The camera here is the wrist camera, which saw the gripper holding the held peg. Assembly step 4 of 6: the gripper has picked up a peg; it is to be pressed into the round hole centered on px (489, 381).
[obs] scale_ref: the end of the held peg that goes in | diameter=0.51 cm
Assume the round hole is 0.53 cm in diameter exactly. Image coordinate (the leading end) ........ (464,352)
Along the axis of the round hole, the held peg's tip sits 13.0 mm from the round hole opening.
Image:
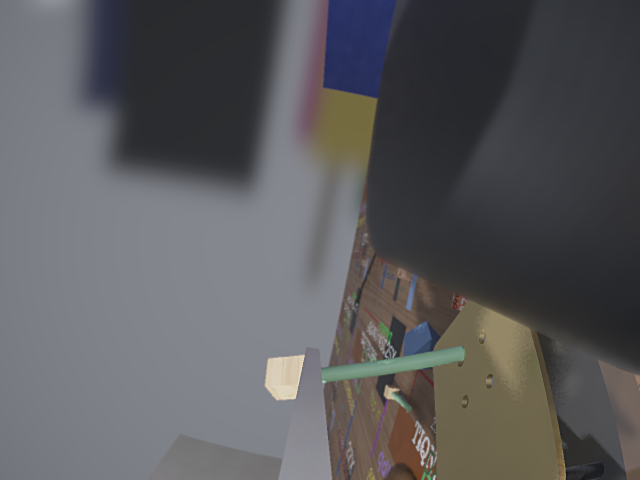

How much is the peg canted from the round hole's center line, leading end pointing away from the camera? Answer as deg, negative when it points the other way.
-17

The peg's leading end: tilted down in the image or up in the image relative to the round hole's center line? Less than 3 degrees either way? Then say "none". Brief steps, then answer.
Leading end at (464,352)
50 mm back along its center line: (314,375)
If it were straight, that would be at (312,329)
The difference has a component of 45.8 px down in the image
At about 3.11 px/mm, that's 45.8 / 3.11 = 14.7 mm
Its rear end leans asin(14.7 / 50) = 17° that way, so its leading end points up in the image
Answer: Up

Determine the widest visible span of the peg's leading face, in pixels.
11 px

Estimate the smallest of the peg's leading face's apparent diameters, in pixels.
2 px

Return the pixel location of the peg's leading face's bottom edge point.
(465,357)

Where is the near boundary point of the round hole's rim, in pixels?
(493,381)

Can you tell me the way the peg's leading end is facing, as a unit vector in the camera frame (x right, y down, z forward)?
[0.97, -0.18, -0.17]

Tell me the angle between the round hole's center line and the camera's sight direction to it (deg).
58 degrees

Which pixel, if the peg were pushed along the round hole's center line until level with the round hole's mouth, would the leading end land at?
(496,355)
